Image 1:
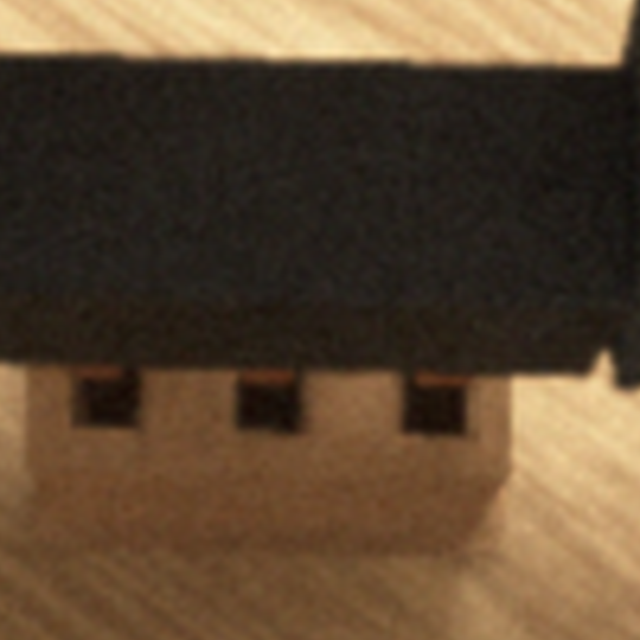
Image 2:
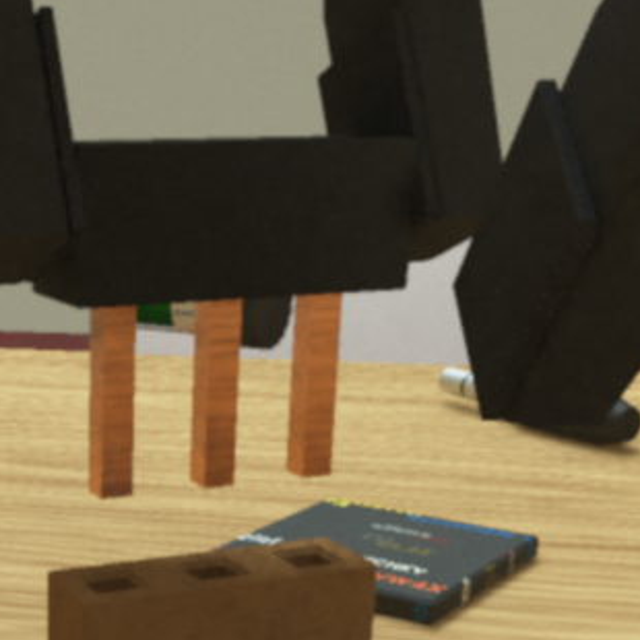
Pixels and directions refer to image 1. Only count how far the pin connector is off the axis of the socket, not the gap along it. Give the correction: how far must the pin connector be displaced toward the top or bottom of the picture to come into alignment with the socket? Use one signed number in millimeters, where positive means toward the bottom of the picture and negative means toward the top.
+1 mm

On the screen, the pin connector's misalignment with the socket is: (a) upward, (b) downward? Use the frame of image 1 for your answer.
(a) upward
